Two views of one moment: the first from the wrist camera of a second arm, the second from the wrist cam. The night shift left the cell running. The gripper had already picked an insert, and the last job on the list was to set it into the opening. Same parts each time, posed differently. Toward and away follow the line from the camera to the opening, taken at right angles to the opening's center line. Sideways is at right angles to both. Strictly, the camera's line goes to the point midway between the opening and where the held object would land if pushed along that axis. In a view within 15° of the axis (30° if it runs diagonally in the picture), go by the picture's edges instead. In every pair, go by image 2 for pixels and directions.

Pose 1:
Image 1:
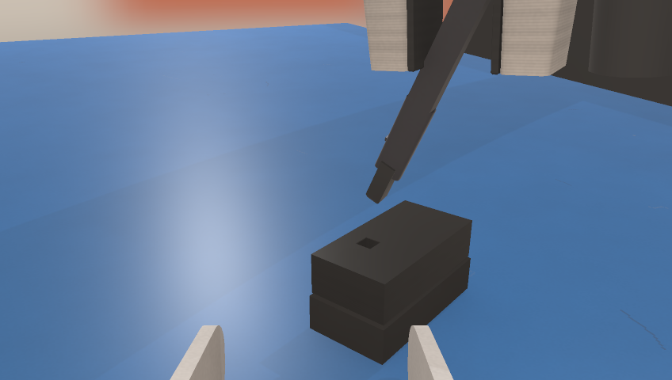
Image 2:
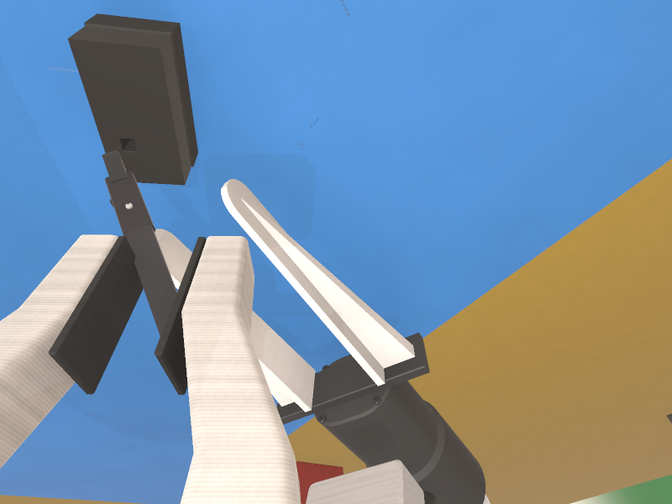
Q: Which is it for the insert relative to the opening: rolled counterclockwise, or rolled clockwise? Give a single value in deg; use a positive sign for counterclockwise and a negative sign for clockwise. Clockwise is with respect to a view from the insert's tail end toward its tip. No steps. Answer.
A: 6

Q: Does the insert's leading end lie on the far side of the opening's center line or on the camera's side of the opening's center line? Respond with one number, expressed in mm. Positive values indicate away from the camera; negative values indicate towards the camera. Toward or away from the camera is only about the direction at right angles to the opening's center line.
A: -2.3

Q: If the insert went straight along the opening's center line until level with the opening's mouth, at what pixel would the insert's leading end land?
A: [125, 136]

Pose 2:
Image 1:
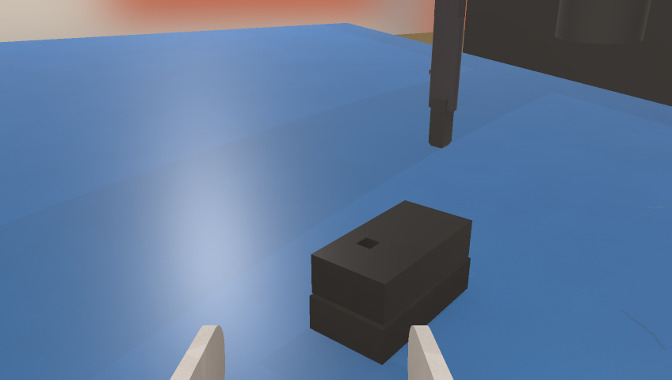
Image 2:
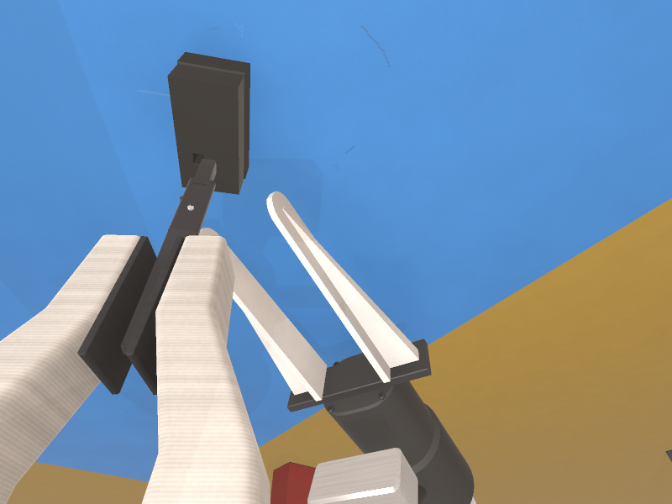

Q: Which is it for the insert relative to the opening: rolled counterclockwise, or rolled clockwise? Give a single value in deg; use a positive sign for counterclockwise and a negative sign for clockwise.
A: -2

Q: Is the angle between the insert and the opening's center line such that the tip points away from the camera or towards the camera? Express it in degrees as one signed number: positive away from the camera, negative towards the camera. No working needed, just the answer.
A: -1

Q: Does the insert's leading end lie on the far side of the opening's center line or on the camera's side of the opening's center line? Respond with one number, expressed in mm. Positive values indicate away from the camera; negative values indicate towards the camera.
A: -18.9

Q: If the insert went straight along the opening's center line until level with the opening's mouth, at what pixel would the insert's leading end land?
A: [226, 126]

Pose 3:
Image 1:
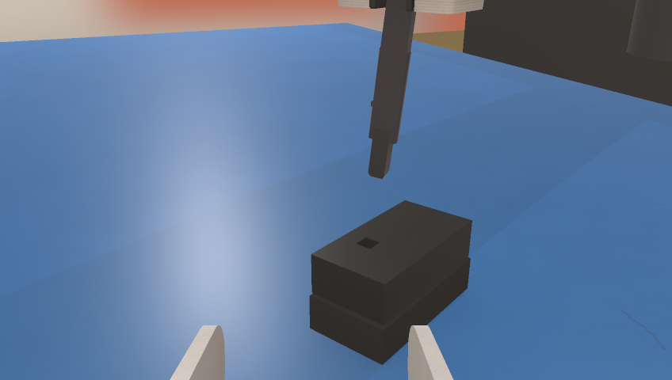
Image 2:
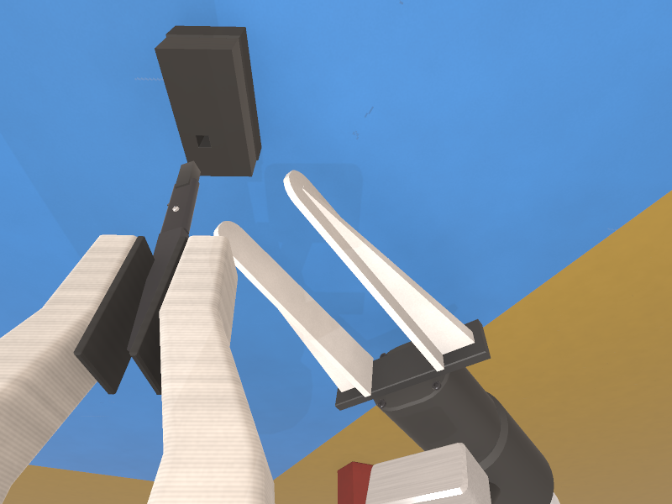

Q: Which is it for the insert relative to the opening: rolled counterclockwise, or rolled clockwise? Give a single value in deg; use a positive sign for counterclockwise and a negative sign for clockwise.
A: 16

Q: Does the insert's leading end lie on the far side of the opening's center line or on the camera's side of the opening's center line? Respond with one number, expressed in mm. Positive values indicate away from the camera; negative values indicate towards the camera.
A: -2.3

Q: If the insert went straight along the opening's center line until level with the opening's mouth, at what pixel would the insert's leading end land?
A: [206, 137]
